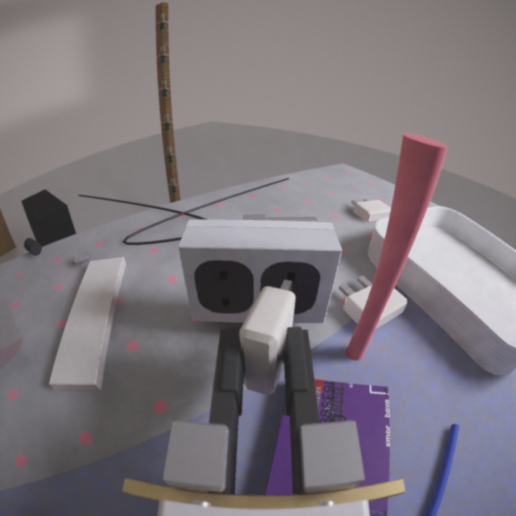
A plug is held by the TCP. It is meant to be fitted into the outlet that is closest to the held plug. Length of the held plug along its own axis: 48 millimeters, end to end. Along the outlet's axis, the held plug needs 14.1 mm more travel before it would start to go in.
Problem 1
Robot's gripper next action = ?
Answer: Swing the plug's back end 18.6° to the right and 5.2° further from the camera, pivoting on its tip. Shift the plug 2.0 mm to the right and 6.5 mm further from the camera. Then push it straight in.
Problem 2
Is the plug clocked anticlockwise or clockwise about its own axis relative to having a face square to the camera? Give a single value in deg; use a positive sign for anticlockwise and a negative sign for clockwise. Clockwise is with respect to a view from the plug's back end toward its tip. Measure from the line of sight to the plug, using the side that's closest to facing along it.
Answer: 13.4
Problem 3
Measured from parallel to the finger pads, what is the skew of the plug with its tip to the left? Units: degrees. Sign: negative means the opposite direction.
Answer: -19.1
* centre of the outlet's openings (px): [289, 290]
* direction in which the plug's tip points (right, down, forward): [0.34, -0.52, 0.78]
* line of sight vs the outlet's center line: 43.4°
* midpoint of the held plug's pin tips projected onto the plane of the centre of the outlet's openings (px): [285, 283]
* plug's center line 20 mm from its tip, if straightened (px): [289, 328]
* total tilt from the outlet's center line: 19.3°
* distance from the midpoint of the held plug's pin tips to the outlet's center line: 6.8 mm
